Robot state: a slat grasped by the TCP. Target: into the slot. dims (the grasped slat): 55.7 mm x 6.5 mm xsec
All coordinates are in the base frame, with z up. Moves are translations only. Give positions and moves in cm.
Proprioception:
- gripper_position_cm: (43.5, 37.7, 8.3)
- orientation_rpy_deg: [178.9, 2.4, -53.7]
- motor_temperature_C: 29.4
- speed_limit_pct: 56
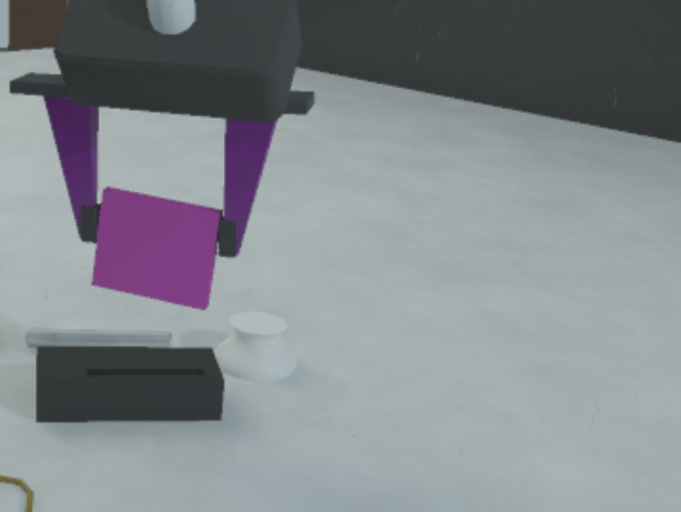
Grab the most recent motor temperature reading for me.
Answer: 29.4 C
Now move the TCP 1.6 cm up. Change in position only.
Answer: (0.0, 0.0, 1.6)
